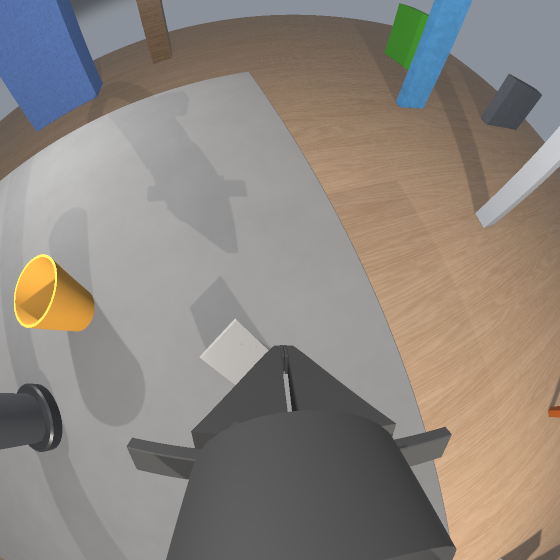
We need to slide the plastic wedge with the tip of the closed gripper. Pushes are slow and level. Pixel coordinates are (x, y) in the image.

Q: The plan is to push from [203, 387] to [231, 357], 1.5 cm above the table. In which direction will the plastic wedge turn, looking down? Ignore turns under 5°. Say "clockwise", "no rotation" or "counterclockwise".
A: no rotation

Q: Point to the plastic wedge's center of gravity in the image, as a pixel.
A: [235, 353]
